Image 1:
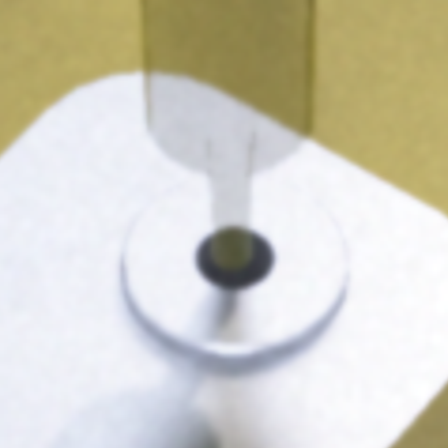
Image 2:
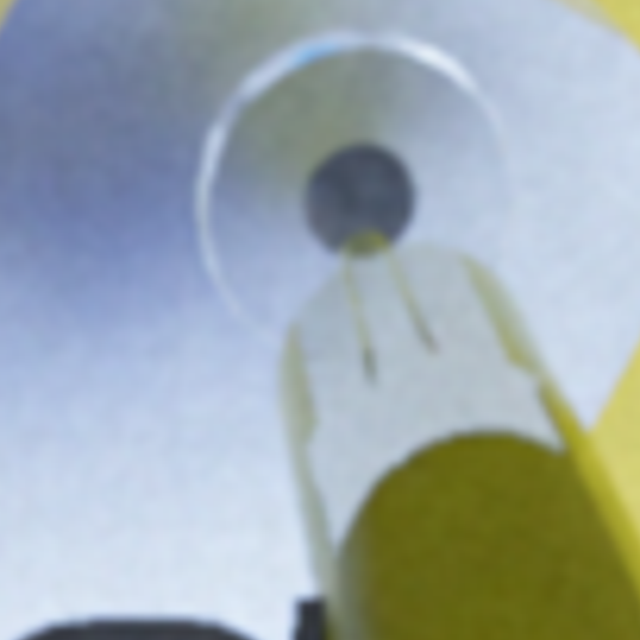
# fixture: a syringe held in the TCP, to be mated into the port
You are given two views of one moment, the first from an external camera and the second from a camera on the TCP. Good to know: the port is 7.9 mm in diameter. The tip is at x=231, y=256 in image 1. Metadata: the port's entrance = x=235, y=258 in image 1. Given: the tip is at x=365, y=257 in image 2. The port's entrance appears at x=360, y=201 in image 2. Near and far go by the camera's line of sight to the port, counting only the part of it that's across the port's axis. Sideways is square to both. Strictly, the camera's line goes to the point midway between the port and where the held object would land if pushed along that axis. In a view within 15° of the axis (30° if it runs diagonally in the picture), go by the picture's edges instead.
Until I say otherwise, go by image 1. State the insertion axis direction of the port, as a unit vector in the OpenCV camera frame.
[0.00, 0.66, 0.75]

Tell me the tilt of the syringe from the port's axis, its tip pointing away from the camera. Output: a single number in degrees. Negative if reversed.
-0.9

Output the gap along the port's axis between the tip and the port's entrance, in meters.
0.0035 m

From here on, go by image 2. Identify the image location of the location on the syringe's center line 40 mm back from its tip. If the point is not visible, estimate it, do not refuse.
x=464, y=540

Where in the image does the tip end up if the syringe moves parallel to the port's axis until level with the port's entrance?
x=359, y=239

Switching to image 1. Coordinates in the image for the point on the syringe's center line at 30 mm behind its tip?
x=228, y=38

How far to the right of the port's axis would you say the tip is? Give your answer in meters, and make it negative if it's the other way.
-0.0003

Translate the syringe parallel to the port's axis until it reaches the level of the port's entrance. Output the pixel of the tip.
x=231, y=279

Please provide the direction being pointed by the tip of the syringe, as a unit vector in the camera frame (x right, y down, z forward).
[0.01, 0.67, 0.74]

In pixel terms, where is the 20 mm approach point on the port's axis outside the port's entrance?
x=235, y=120

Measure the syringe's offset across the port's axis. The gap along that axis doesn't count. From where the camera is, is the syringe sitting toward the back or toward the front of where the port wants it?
front

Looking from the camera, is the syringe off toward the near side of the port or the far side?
Near side
